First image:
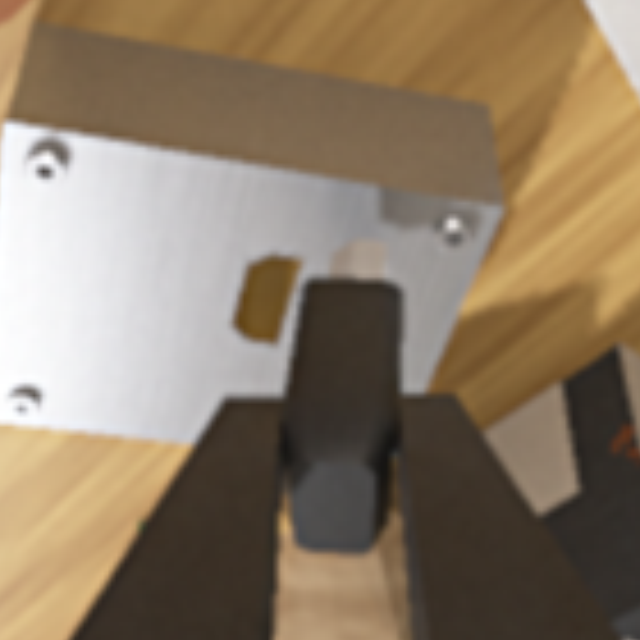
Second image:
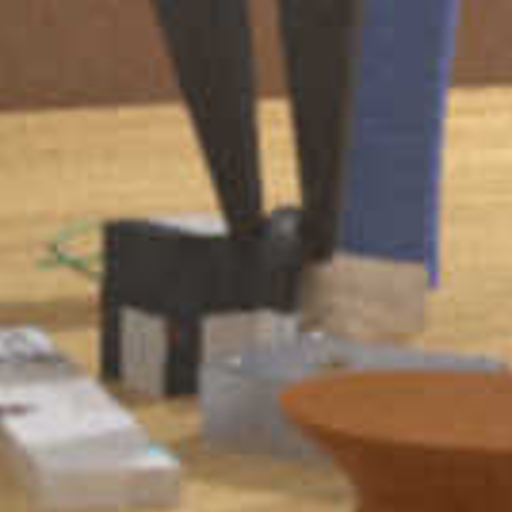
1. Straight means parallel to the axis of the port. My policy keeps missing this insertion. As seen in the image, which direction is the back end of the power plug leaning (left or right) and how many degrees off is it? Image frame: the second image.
Right, 6 degrees

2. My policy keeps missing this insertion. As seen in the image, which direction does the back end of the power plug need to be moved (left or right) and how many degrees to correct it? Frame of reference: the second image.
Left, 6 degrees

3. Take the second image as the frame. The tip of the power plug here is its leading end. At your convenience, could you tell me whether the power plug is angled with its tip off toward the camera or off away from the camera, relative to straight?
Away

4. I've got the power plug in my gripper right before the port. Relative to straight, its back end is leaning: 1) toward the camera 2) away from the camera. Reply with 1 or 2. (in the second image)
1

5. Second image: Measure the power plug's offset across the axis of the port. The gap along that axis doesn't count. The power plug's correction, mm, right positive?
15 mm

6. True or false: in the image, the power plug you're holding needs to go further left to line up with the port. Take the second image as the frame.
False

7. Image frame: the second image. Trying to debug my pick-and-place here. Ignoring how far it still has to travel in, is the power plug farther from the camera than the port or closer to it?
Closer
